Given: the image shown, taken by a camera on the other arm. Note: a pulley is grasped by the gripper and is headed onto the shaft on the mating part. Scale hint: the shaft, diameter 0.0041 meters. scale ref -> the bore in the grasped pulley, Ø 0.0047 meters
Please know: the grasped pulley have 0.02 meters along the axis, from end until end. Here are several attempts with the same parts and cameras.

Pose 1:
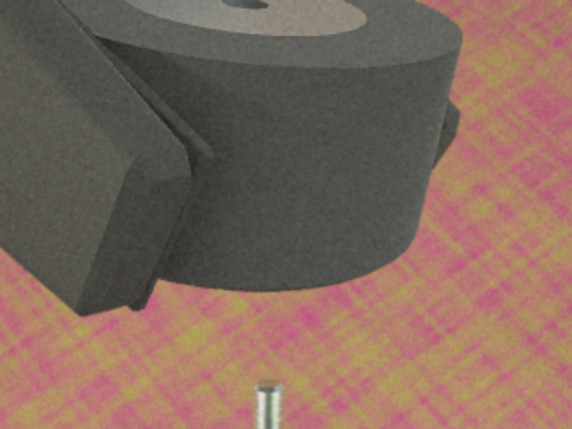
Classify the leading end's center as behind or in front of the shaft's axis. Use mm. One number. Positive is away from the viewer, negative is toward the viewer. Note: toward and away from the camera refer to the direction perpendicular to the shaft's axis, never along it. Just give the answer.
1.4
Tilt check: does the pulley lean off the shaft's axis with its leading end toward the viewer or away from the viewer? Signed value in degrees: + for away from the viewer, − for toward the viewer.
13
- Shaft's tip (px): (268, 383)

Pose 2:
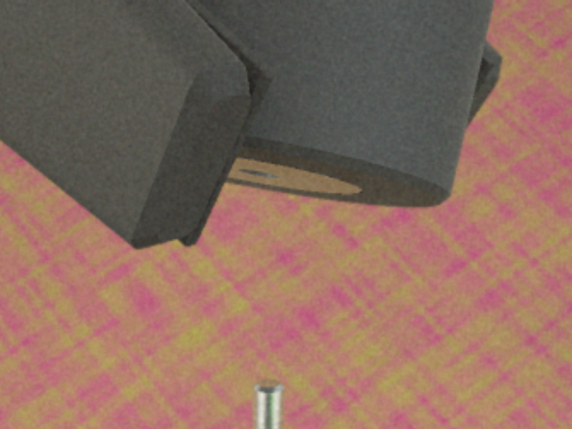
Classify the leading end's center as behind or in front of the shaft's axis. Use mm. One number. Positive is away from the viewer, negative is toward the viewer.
0.5
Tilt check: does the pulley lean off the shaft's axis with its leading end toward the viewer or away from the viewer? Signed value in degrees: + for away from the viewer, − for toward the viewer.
-13
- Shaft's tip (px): (268, 383)

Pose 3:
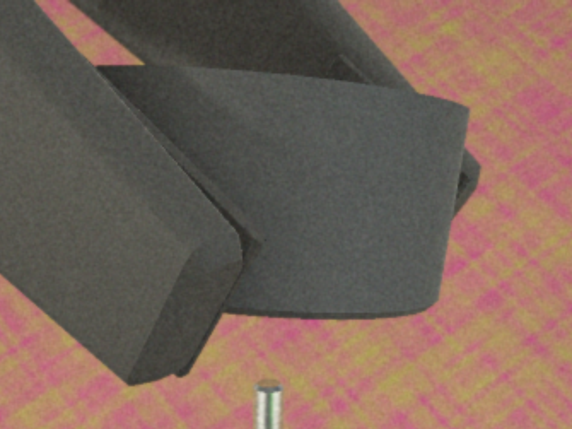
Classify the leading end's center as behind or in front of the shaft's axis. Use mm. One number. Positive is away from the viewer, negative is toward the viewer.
-1.9
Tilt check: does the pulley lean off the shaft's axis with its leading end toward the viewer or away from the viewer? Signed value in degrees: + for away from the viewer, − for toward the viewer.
-7
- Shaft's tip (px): (268, 383)

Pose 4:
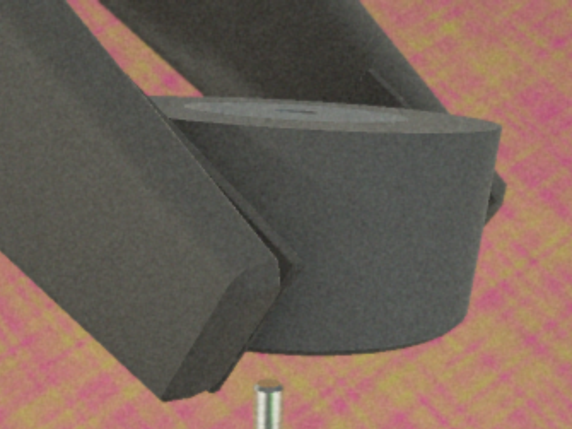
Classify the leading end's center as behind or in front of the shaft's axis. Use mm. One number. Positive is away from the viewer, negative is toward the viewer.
-0.9
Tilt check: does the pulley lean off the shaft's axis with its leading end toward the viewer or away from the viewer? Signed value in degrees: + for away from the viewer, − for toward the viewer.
0
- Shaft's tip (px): (268, 383)

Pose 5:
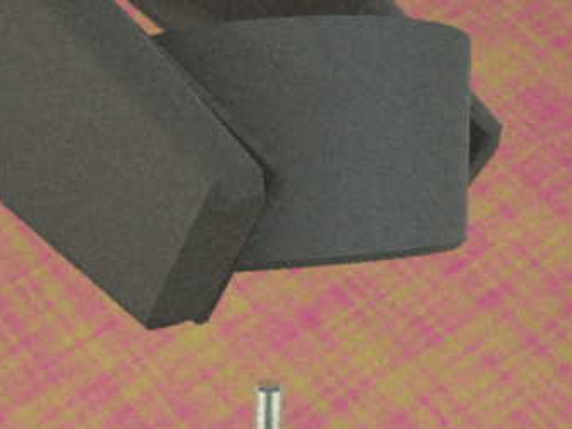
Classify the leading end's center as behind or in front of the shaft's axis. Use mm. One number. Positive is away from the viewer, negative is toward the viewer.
-0.6
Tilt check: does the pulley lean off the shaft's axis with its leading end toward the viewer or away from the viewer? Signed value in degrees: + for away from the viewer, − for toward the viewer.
-10
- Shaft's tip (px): (268, 383)

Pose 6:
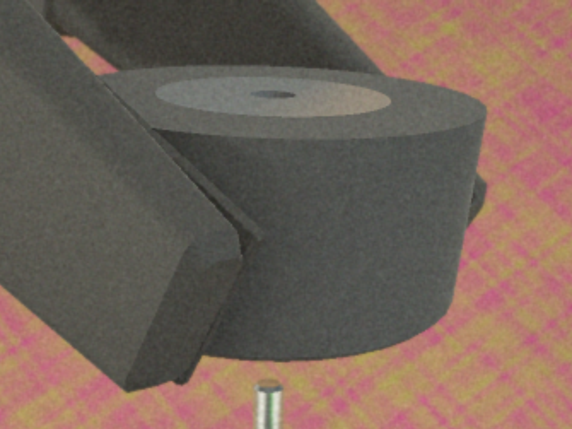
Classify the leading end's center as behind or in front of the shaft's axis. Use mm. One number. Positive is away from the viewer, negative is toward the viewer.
-2.1
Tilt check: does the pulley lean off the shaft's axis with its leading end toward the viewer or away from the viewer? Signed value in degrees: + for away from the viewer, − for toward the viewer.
6
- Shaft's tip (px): (268, 383)

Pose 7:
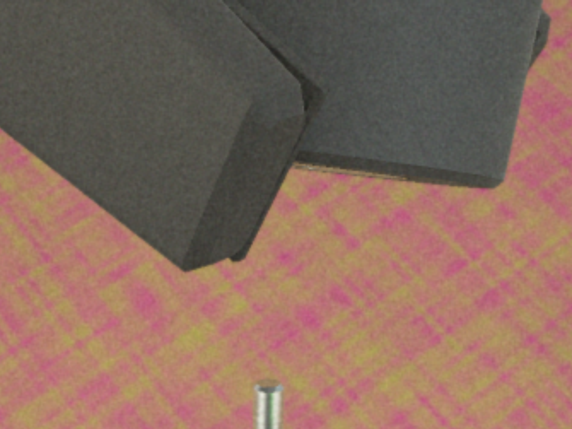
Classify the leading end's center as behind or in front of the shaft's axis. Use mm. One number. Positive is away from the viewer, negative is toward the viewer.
-3.0
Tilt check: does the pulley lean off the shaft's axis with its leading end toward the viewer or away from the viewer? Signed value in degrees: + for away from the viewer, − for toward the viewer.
-8
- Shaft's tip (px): (268, 383)

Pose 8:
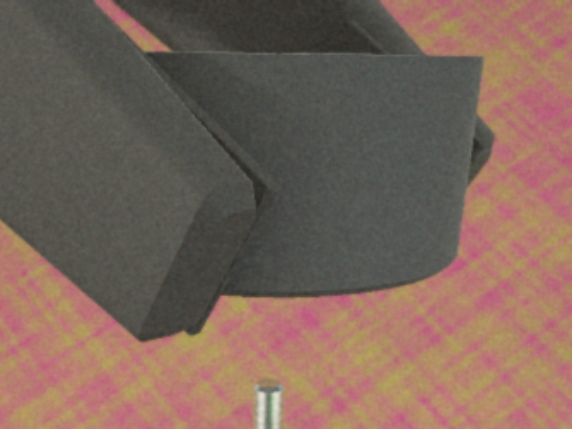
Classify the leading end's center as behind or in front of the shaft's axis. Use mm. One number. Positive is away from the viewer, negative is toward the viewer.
0.0
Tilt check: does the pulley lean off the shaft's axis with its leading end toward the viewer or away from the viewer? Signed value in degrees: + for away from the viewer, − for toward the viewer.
0
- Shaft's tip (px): (268, 383)
